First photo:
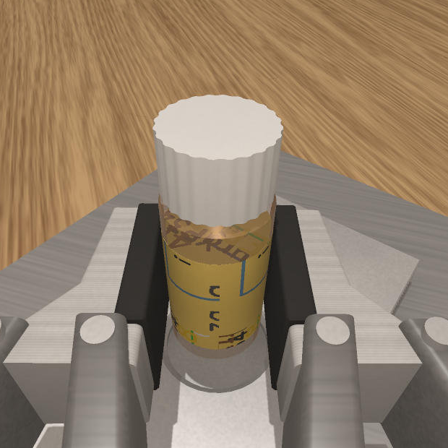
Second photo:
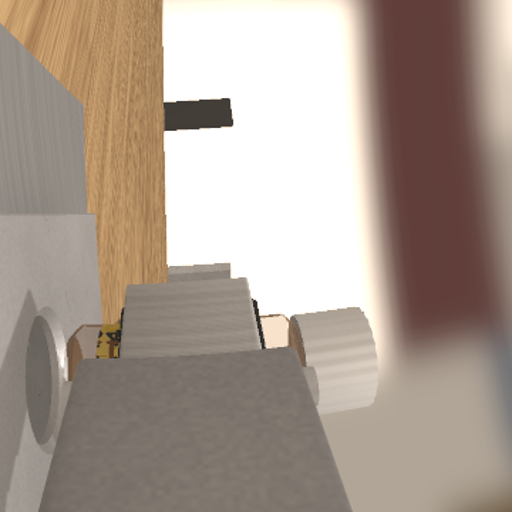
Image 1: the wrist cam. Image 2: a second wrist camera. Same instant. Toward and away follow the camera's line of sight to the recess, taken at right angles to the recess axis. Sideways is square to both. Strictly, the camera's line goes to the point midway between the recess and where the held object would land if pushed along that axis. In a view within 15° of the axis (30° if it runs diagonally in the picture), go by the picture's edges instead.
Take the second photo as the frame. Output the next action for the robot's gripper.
It's lined up and straight, so slide it straight in.
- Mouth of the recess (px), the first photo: (217,337)
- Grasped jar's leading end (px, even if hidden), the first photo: (216,324)
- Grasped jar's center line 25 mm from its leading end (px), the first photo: (217,250)
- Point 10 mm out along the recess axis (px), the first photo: (217,312)
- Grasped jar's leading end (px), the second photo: (74,378)
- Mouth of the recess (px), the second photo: (50,380)
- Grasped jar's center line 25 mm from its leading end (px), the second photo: (213,374)
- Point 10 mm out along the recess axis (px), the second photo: (103,381)
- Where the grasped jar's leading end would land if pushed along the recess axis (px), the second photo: (49,377)
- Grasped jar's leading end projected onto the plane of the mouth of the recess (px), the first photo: (216,335)
